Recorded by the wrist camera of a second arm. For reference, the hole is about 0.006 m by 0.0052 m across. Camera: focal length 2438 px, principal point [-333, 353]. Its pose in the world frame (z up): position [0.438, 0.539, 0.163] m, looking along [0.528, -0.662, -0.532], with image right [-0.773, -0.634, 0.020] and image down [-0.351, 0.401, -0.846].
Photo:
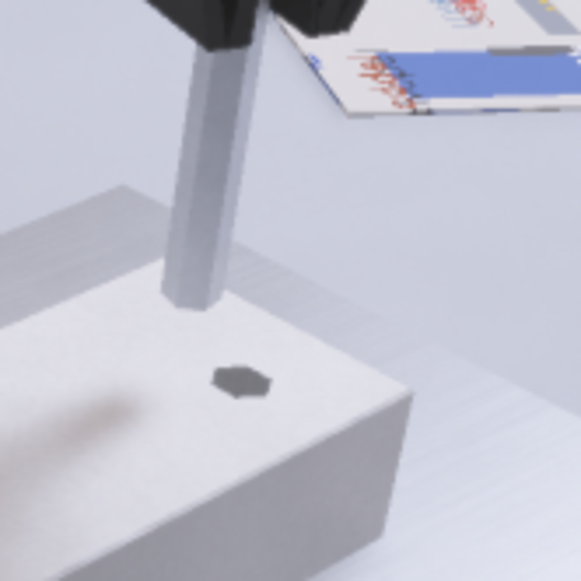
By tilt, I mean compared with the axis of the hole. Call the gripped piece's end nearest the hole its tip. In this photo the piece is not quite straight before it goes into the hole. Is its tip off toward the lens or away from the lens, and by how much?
Away from the lens, 3°
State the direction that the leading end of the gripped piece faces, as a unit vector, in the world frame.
[0.02, -0.05, -1.00]
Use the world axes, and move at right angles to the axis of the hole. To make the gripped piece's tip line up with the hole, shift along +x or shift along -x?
-x
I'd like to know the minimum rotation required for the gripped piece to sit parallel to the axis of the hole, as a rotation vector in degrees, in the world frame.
[3, 1, 0]
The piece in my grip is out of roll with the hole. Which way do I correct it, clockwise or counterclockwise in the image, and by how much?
Counterclockwise, by 19°.
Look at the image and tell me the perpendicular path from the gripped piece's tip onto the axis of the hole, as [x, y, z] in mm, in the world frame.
[-4.6, -3.4, 0.0]
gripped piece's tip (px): [190, 297]
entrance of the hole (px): [241, 381]
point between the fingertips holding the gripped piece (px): [227, 2]
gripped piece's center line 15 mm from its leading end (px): [213, 151]
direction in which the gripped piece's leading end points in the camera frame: [0.00, 0.82, 0.57]
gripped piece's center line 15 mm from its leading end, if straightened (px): [214, 147]
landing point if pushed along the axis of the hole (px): [177, 378]
